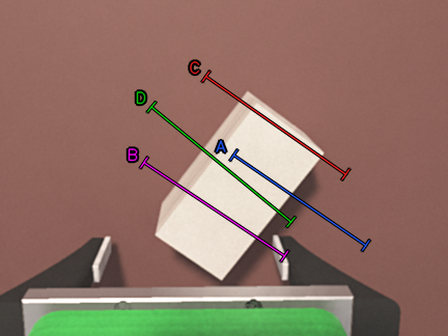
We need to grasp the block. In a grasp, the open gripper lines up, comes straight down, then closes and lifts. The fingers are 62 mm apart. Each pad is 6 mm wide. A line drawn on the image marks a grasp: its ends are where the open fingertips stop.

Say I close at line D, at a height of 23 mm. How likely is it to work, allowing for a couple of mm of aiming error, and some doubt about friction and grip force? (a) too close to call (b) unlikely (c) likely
c
